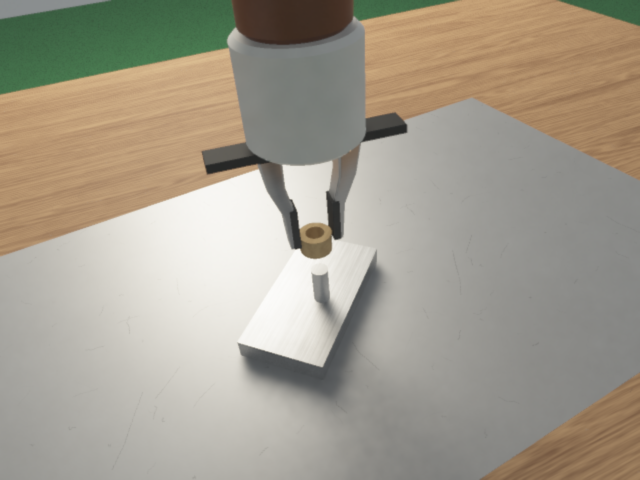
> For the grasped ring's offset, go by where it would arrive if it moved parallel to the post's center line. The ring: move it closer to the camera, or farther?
Closer
